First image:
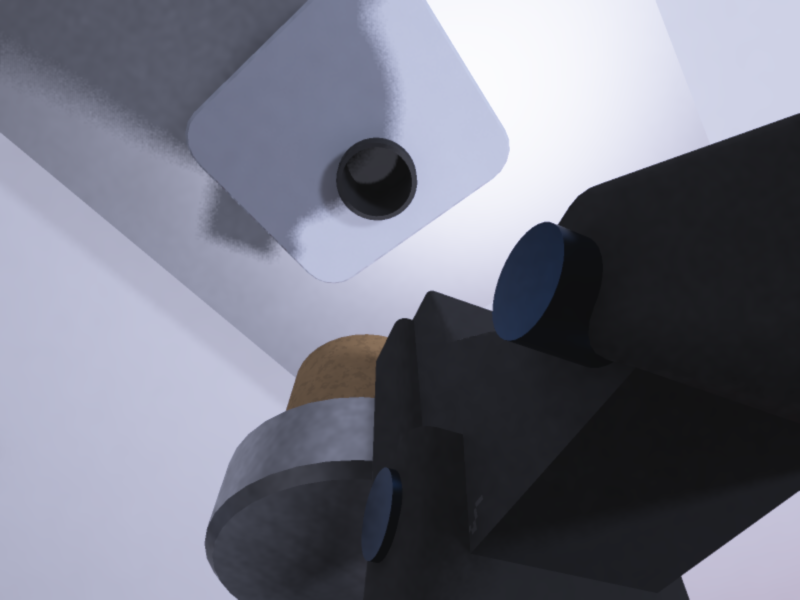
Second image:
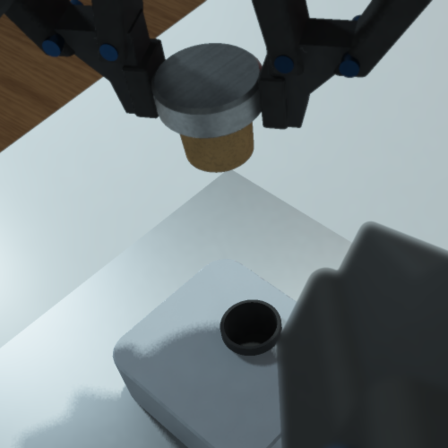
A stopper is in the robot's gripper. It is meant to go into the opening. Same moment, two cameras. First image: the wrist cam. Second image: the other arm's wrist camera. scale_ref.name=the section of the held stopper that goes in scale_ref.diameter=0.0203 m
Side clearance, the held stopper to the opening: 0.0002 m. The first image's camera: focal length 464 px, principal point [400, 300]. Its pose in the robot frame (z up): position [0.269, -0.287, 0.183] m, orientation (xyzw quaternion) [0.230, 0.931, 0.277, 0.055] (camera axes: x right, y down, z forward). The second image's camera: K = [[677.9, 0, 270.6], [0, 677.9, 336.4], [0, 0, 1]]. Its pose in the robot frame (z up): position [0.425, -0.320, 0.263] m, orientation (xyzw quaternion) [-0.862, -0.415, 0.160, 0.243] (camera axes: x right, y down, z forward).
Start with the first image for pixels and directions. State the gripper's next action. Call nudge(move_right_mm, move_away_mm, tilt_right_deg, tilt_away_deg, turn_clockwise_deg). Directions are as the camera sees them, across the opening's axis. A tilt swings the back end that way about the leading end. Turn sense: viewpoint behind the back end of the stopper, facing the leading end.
nudge(0.0, 0.0, 0, 0, 0)
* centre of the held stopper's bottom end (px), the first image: [366, 390]
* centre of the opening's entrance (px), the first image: [376, 183]
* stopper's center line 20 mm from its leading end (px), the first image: [359, 531]
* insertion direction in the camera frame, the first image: [-0.03, -0.54, 0.84]
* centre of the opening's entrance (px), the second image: [250, 323]
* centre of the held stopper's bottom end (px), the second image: [219, 148]
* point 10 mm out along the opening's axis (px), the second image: [247, 308]
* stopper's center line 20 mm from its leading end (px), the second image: [208, 86]
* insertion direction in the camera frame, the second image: [0.07, 0.55, 0.83]
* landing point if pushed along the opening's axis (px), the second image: [250, 323]
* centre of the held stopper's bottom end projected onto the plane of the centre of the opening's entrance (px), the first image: [376, 182]
